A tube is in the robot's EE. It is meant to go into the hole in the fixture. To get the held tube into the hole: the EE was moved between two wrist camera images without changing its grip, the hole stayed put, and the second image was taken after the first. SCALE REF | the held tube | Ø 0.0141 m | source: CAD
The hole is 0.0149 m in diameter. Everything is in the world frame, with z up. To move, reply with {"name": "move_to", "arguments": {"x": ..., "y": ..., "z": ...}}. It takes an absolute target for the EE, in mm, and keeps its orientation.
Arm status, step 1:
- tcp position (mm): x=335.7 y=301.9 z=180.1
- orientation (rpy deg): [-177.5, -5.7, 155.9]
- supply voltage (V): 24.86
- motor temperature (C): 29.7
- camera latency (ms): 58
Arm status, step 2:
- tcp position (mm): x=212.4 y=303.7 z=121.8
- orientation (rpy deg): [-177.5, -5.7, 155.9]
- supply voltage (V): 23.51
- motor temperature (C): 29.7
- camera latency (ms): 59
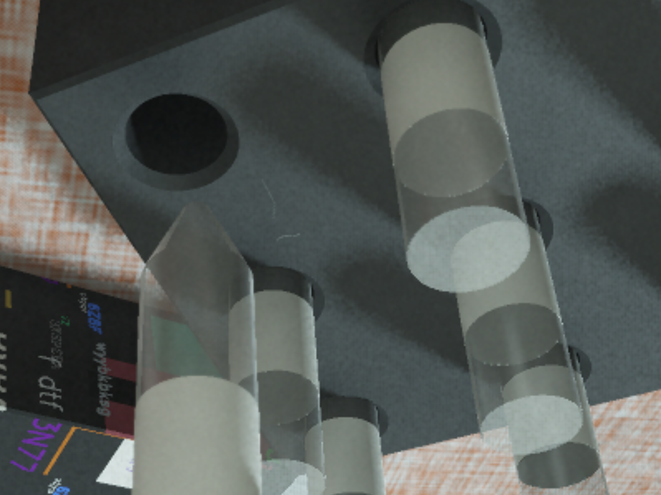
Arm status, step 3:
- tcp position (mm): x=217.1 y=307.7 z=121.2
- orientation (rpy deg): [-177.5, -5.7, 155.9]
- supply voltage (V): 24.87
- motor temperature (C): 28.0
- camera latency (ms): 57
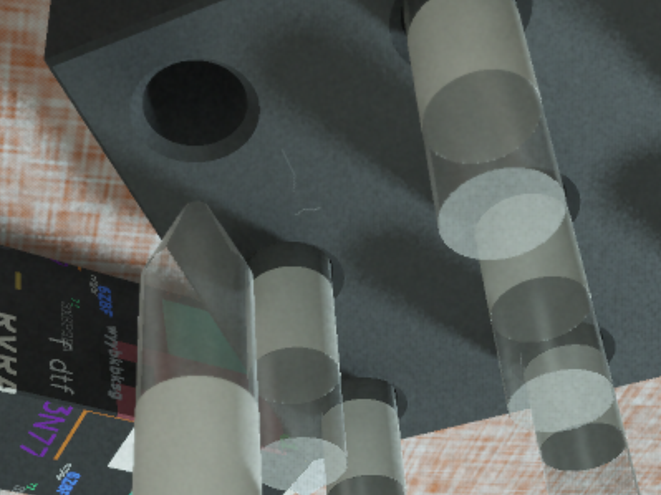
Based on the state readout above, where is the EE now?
x=217.1 y=307.7 z=121.2
